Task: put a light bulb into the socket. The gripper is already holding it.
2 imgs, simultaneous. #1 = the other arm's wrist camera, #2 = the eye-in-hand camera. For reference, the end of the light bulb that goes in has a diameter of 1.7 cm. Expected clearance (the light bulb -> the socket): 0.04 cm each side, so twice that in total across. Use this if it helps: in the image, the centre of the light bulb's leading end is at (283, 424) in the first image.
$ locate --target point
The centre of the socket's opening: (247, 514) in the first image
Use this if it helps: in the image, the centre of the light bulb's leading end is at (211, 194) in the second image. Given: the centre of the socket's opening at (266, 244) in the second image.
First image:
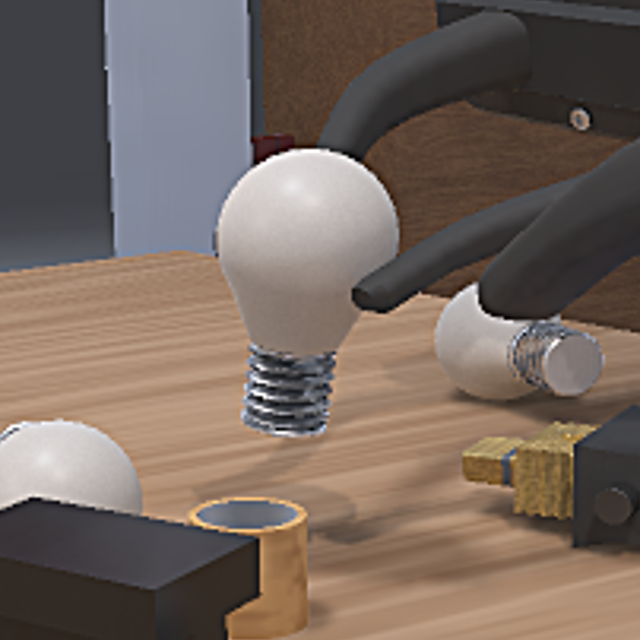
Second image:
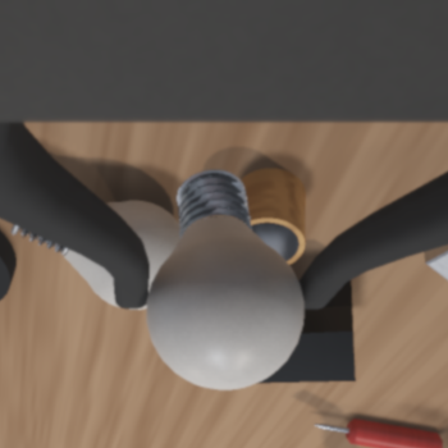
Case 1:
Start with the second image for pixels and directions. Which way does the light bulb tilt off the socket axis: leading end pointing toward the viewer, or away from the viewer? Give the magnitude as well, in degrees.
away, 2°
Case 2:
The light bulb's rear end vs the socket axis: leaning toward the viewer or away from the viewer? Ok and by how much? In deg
toward, 2°
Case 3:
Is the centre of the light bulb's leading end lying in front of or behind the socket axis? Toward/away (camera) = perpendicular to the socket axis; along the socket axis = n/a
in front
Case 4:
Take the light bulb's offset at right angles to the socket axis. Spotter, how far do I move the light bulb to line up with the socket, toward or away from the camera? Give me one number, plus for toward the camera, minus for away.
-26.2 mm
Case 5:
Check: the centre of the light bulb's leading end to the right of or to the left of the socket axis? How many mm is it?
left, 15.5 mm
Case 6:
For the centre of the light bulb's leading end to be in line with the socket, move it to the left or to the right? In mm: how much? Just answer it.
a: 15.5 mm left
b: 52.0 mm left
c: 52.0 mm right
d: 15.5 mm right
d
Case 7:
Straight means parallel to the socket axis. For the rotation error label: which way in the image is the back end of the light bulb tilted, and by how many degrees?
Right, 9°
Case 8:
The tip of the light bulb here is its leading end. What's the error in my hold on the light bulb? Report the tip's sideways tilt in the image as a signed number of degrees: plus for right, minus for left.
-9°
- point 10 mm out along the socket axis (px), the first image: (245, 460)
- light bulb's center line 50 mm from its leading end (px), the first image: (315, 170)
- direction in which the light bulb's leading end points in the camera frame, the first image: [-0.04, 0.94, 0.33]
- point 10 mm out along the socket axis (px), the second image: (265, 271)
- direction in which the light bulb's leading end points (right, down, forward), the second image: [0.00, -0.81, 0.59]
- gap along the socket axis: 9.0 mm
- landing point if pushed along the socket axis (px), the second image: (214, 169)
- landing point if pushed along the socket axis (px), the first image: (284, 469)
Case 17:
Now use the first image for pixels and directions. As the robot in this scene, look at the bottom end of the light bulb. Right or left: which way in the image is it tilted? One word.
left
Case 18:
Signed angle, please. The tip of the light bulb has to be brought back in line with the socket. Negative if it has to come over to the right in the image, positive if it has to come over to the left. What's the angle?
-8°
